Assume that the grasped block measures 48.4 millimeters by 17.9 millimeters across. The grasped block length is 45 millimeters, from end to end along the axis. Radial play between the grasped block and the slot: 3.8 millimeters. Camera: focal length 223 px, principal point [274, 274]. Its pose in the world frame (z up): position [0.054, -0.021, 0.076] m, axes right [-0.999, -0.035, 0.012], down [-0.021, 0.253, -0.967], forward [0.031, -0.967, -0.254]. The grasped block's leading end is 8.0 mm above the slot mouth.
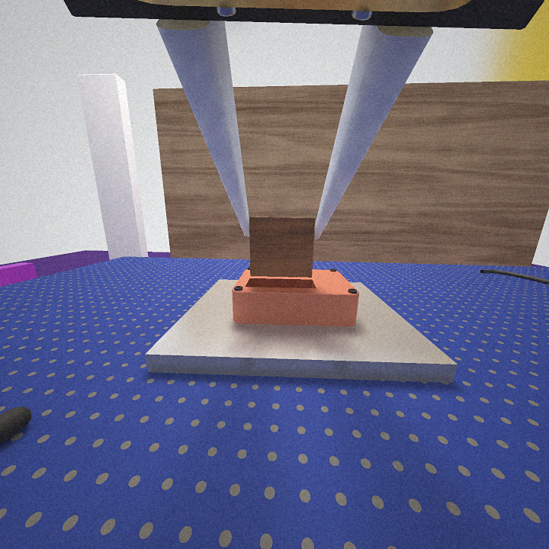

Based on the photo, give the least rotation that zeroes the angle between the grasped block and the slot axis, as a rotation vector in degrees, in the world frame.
[0, 0, 0]
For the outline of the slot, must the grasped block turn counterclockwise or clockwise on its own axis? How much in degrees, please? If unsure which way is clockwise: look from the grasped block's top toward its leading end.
0°
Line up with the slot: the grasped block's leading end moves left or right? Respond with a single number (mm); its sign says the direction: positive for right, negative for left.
-0.1
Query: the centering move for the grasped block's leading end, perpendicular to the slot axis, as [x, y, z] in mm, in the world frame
[0.1, -1.2, 0.0]
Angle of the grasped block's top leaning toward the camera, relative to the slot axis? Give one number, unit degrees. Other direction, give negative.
0
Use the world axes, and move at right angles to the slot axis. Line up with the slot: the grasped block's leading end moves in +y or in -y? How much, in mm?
Can't tell exactly from this view: somewhere between 4.0 mm -y and 9.0 mm +y. A closer look or another angle would help.
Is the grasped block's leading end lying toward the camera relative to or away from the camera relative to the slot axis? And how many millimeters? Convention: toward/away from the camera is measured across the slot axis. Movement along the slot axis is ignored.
Can't tell exactly from this view: somewhere between 7.0 mm toward and 5.0 mm away. A closer look or another angle would help.
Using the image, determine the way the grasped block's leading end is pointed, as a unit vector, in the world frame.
[0.00, 0.00, -1.00]
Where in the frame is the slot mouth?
[280, 282]
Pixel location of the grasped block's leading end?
[281, 274]
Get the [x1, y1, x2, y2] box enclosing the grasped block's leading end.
[250, 270, 311, 277]
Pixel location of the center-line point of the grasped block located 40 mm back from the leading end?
[281, 224]
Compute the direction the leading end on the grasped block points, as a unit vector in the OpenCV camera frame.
[-0.01, 0.97, 0.25]
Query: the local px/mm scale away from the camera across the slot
0.3
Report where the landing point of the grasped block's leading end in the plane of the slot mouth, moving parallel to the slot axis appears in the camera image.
[280, 283]
